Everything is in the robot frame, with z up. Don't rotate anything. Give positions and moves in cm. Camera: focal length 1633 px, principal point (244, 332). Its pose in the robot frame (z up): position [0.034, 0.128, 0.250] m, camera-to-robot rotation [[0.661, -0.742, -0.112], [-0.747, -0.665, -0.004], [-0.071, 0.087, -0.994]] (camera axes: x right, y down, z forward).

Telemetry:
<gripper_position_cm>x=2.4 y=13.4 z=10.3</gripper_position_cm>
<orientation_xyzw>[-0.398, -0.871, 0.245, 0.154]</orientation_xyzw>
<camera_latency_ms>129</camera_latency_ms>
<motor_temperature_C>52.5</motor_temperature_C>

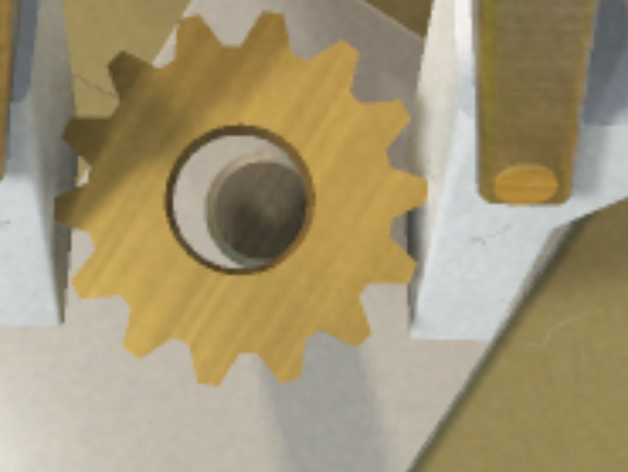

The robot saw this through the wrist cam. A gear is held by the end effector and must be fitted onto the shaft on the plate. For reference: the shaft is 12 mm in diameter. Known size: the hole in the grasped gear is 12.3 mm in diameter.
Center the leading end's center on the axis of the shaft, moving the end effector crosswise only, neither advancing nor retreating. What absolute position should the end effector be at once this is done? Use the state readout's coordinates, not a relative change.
x=2.4 y=13.2 z=10.3
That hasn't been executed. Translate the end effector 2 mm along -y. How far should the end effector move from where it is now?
x=0.0 y=-0.2 z=0.0
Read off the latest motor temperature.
52.5 C
